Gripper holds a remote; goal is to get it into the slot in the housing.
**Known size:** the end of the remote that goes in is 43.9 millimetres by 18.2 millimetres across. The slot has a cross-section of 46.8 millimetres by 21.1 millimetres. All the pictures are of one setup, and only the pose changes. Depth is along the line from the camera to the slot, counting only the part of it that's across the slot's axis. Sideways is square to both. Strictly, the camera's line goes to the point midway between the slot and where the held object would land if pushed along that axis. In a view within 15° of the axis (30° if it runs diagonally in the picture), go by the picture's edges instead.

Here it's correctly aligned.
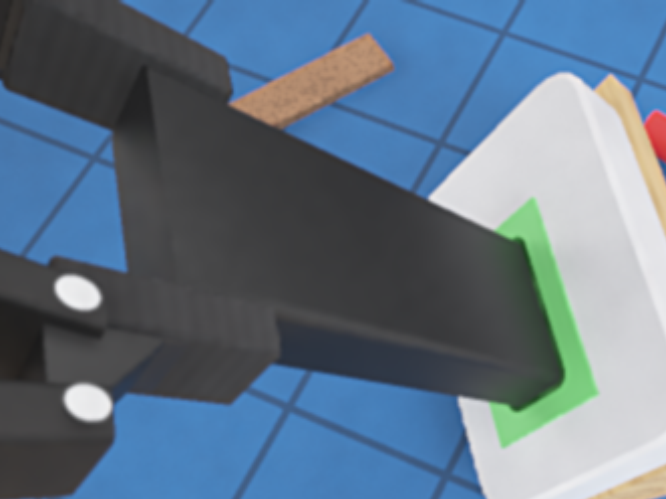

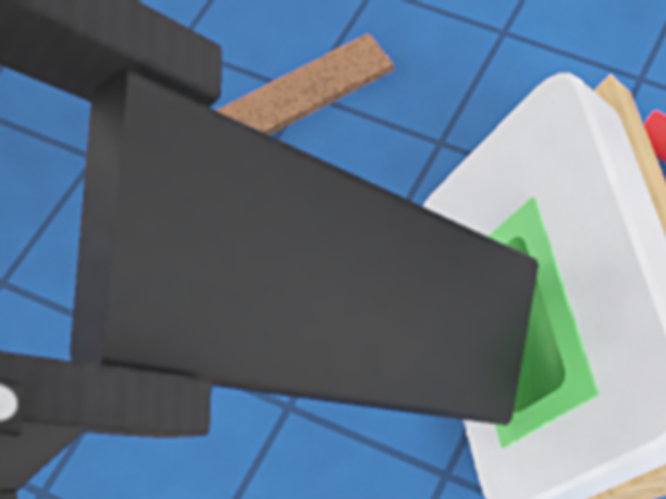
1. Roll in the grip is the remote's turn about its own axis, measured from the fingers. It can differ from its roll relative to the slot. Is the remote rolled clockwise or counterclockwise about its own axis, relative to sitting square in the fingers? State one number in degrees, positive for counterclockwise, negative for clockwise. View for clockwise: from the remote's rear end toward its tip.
-10.8

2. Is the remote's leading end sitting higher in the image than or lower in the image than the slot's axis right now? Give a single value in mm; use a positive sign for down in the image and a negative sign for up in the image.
5.6

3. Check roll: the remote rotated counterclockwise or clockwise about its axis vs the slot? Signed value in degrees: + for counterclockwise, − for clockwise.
-33.2

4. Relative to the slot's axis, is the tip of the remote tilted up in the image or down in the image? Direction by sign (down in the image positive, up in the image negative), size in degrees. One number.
0.0
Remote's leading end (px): (500, 341)
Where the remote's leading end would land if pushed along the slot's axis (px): (515, 345)

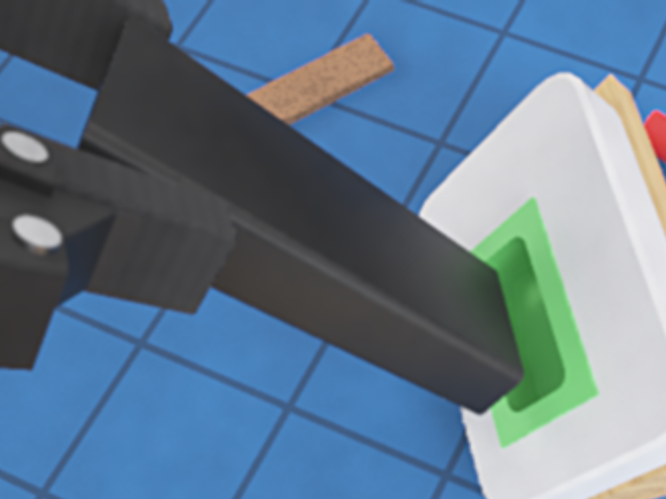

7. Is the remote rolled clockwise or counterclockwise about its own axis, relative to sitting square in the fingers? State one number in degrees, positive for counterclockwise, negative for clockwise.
-0.4

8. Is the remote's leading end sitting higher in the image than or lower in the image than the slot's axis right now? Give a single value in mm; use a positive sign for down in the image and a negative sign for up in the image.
6.1

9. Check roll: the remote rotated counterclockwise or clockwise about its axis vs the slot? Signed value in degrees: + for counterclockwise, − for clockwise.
9.8

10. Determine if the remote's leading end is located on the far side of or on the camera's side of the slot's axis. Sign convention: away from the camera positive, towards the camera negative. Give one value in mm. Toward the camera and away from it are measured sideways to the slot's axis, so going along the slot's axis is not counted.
1.9

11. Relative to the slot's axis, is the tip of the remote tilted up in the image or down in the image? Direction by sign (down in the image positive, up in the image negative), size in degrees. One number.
12.0
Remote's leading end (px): (487, 339)
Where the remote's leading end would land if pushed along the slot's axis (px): (505, 344)

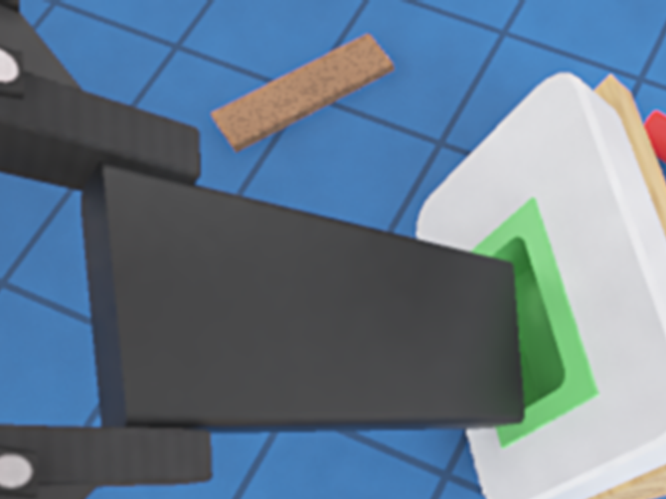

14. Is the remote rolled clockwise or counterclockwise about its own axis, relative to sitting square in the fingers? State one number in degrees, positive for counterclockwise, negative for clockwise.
-0.2

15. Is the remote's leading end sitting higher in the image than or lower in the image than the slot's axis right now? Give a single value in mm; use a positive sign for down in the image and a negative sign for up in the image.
7.5

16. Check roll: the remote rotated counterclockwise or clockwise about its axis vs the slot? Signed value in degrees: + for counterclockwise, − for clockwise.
-19.0

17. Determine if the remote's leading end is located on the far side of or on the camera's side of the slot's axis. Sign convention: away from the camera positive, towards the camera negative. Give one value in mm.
2.3

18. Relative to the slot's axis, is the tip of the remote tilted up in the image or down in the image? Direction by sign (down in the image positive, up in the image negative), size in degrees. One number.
-6.6
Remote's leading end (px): (496, 347)
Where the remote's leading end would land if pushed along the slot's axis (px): (503, 349)

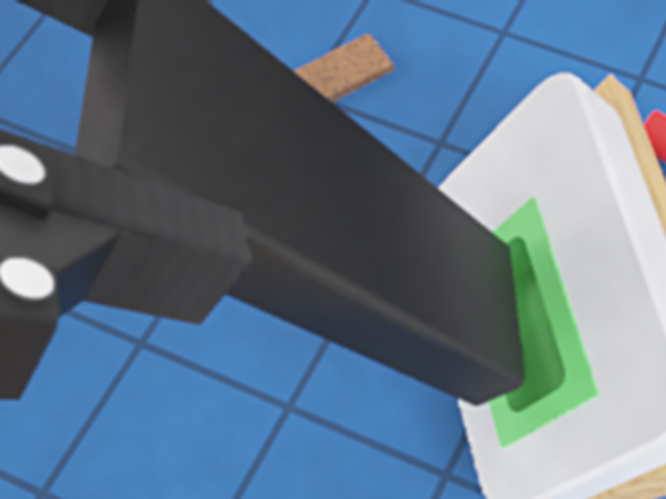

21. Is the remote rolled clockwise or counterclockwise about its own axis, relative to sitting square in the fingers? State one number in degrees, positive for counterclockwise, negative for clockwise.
-5.6

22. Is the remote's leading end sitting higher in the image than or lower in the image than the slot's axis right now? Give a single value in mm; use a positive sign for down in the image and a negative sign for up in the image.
2.0

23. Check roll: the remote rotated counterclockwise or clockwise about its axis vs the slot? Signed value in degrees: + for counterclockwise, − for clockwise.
-5.1

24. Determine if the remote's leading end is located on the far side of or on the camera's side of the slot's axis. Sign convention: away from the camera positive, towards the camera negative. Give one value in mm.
1.4

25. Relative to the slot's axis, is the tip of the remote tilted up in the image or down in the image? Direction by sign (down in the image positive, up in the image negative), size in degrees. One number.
10.6
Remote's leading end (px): (490, 323)
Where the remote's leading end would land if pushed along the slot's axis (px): (510, 330)

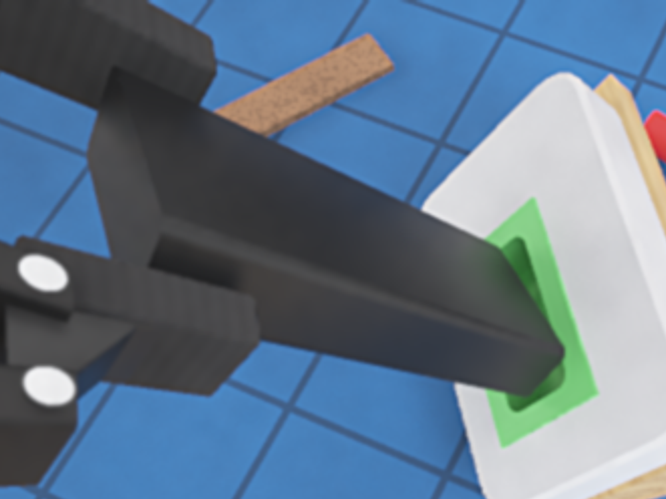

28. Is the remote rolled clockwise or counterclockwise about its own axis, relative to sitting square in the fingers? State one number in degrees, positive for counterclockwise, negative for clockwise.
15.7

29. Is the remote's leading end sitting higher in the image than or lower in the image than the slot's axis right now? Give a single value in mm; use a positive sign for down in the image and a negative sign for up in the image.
-0.6

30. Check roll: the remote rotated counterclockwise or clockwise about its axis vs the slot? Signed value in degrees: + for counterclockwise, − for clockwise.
15.7

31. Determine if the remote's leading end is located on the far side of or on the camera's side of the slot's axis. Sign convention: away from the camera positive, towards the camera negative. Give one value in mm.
-0.1

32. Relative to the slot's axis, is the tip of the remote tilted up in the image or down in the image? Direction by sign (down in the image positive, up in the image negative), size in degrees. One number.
0.7
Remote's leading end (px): (509, 319)
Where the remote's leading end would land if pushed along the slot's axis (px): (517, 322)
